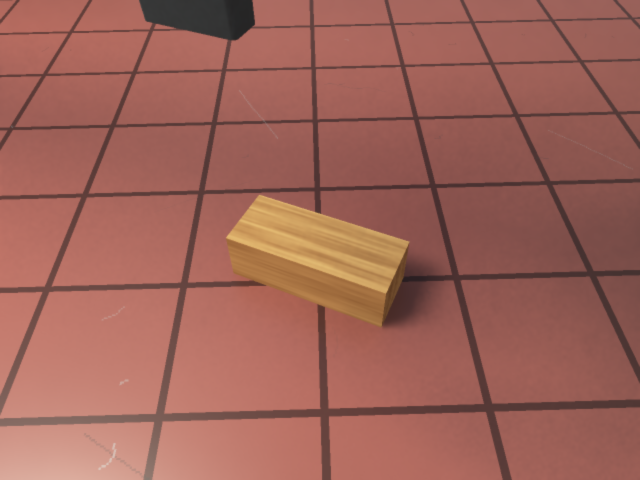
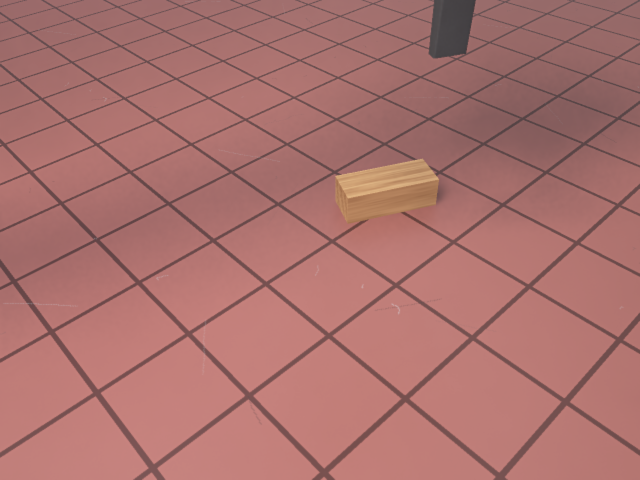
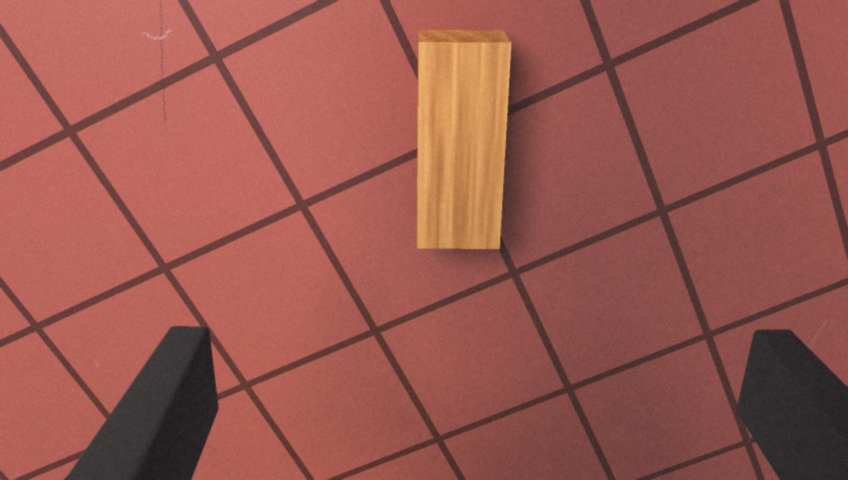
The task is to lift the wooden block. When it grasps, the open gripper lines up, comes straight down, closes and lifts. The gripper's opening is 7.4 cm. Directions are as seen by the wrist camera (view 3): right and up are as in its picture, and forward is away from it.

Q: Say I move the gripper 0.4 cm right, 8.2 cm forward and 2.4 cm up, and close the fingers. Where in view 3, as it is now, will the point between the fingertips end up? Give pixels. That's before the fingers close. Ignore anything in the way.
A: [471, 217]

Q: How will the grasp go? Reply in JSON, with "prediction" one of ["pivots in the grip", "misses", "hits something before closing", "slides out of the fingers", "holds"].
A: {"prediction": "misses"}

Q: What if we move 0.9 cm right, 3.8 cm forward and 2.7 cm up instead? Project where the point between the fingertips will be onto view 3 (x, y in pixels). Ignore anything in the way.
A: [514, 194]

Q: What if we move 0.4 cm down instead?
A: [481, 397]
